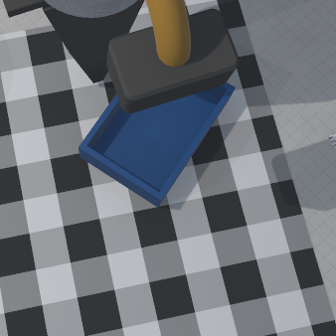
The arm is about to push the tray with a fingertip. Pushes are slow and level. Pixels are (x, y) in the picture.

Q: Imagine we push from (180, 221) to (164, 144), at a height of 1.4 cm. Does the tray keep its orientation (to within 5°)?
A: No
